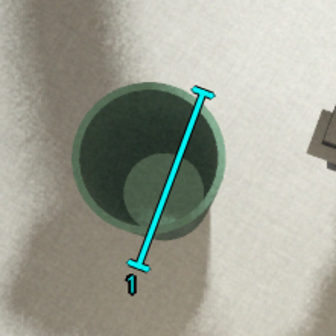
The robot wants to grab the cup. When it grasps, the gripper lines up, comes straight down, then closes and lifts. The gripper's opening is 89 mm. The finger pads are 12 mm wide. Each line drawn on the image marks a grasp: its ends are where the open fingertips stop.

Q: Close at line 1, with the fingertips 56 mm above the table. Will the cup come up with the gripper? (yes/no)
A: yes
